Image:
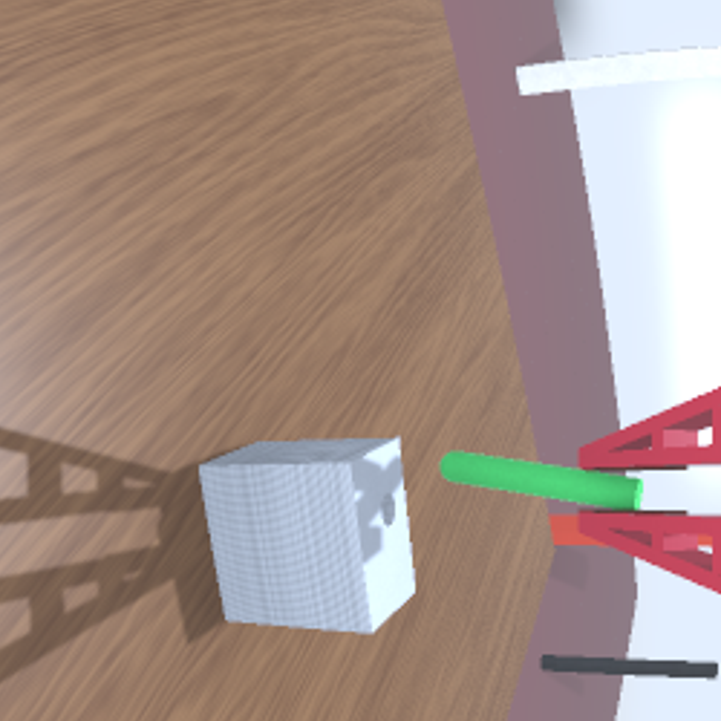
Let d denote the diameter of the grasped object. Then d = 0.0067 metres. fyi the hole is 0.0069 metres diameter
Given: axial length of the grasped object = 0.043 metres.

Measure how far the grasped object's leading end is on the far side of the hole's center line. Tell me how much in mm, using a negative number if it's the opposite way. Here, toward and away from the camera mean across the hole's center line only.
9.1
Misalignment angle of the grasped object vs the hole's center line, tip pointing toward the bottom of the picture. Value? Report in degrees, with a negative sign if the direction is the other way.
-9
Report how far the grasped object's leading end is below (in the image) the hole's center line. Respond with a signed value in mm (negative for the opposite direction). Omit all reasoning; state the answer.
-9.5
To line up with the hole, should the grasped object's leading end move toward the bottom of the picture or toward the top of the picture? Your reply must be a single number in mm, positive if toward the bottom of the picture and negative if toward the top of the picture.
9.5
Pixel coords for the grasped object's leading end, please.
(441, 464)
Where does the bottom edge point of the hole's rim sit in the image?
(388, 526)
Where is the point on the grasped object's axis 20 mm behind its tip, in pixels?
(528, 478)
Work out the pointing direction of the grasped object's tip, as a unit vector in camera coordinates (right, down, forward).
[-0.90, -0.15, 0.40]
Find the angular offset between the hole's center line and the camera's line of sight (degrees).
65 deg
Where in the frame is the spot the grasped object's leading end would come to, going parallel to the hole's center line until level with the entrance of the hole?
(405, 464)
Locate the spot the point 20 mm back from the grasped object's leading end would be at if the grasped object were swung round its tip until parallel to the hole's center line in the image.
(531, 463)
